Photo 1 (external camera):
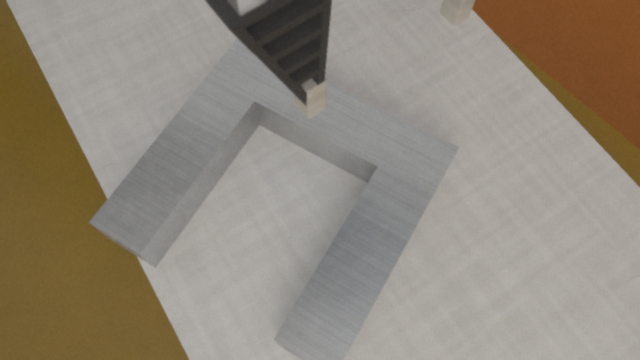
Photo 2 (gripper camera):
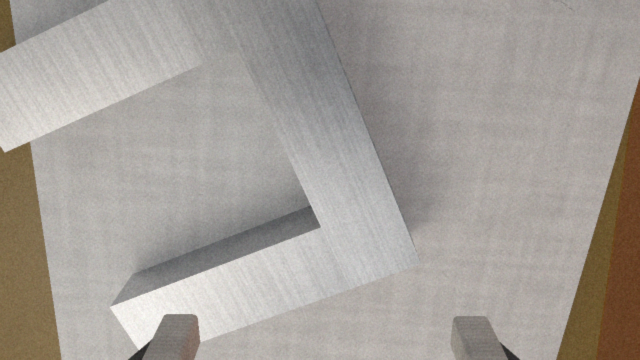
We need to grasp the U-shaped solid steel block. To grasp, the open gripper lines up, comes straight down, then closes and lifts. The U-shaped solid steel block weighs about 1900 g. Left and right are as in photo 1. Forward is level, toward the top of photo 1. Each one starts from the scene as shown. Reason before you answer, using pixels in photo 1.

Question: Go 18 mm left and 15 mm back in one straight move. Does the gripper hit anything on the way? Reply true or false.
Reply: Path of the gripper's tip: [385, 58] to [335, 92]
Height above the table: 100 mm to 100 mm
Nothing is in the way.
Answer: false

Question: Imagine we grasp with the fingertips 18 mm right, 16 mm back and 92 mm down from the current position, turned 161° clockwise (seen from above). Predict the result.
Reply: Open fingertips: [369, 237] and [428, 149]
Their height above the table: 8 mm
Way in: a finger hits the U-shaped solid steel block at [371, 243].
Answer: A finger hits the U-shaped solid steel block on the way in.
